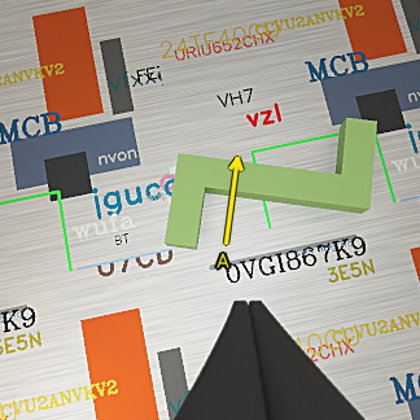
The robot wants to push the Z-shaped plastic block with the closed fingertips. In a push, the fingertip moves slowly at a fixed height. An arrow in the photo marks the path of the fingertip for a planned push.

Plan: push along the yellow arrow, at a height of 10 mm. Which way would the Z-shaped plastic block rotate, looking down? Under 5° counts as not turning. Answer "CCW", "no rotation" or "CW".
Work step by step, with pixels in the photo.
The push goes from (226, 243) to (237, 158).
In the photo, it goes mostly up.
The center of mass is at (271, 184).
The push's line passes left of the center of mass.
Pushing up, left of the center of mass, turns it clockwise.
Answer: CW
